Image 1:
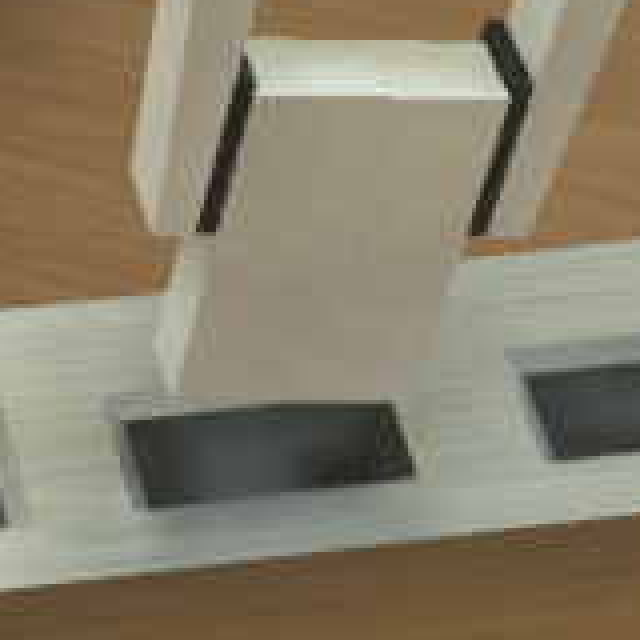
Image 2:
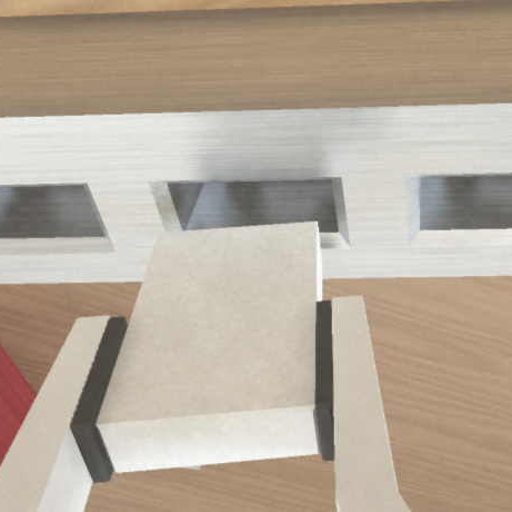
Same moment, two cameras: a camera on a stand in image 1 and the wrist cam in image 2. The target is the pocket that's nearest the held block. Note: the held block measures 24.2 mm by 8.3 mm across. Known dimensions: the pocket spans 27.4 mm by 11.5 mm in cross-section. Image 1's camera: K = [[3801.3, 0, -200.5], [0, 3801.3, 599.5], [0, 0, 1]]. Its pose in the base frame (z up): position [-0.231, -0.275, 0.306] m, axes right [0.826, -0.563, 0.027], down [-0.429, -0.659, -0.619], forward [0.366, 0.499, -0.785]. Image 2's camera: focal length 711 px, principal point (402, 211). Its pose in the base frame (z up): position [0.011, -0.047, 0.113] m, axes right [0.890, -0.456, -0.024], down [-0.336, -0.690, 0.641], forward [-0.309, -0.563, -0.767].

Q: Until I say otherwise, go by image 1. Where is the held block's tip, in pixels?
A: (281, 377)
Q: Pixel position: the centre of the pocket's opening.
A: (272, 435)
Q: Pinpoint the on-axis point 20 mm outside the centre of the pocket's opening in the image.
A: (298, 297)
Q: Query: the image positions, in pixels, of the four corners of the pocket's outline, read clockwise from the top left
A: (124, 407), (390, 377), (421, 464), (150, 496)
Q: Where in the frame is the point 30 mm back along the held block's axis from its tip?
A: (353, 132)
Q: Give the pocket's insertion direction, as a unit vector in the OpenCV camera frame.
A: [-0.03, 0.62, 0.79]
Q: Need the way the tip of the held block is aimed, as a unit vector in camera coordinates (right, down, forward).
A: [-0.13, 0.71, 0.69]
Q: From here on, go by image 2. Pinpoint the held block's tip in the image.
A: (242, 247)
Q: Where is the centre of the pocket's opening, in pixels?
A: (252, 216)
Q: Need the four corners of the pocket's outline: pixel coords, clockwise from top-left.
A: (163, 190), (330, 186), (337, 240), (180, 243)
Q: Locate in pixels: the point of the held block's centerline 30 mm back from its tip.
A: (220, 391)
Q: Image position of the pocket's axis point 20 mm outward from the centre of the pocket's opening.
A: (227, 305)
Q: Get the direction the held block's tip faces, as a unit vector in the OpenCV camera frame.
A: [-0.10, -0.55, 0.83]
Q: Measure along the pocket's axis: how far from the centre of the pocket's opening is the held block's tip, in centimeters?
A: 0.8 cm
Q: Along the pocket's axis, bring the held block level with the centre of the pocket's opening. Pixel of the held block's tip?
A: (252, 213)
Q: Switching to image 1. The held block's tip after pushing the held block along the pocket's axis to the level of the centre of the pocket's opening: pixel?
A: (271, 432)
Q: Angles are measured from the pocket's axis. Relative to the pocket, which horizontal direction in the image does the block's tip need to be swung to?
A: Right
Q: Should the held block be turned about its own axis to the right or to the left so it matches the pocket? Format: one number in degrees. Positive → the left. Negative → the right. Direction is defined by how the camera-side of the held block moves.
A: -2
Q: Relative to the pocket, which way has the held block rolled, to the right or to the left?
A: left
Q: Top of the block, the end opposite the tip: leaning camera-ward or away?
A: Away
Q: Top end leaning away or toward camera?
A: away
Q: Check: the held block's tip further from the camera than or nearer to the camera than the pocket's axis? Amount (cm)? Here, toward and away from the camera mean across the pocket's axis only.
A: 0.0 cm
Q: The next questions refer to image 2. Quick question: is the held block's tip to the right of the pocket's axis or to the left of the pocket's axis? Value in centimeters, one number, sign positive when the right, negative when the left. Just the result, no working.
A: 0.0
